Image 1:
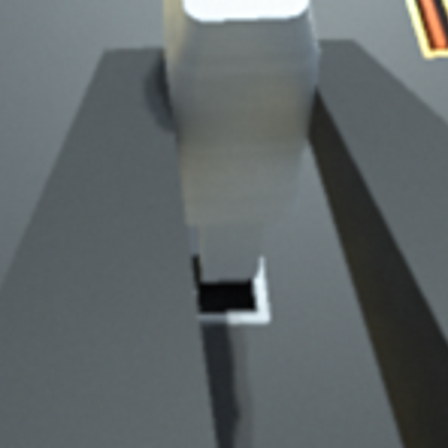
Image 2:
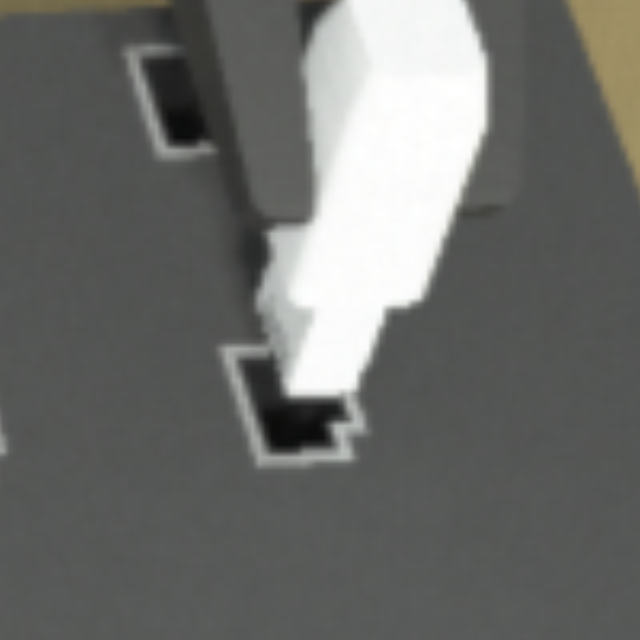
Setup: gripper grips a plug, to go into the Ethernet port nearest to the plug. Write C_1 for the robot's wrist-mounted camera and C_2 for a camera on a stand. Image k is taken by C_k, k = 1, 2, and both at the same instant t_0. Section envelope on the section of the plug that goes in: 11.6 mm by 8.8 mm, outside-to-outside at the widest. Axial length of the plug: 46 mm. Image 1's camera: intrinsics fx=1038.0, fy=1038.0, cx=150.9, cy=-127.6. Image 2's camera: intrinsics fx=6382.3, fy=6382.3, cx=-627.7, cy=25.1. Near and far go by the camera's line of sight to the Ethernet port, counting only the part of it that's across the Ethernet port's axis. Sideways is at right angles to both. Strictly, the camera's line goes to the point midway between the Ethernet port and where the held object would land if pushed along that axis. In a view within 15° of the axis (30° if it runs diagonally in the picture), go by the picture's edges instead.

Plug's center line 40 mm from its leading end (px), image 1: [237, 14]
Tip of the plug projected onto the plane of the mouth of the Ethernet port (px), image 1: [223, 268]
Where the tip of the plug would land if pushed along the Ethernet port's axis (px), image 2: [285, 399]

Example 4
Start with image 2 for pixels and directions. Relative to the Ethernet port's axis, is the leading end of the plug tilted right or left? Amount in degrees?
0°

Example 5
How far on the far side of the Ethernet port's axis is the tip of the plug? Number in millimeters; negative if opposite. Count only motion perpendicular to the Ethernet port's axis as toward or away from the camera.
+0.3
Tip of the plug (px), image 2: [303, 347]
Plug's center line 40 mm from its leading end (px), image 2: [399, 74]
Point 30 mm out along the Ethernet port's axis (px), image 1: [231, 124]
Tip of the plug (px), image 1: [225, 235]

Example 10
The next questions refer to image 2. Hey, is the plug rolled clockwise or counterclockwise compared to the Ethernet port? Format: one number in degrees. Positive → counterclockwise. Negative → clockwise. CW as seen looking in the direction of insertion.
0
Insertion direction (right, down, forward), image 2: [-0.11, 0.67, 0.74]
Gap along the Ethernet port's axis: 8.1 mm
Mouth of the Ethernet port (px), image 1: [223, 265]
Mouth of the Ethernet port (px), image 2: [286, 402]
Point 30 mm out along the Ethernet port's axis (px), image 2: [355, 204]

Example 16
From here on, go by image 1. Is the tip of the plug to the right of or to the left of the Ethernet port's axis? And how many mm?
0.0 mm
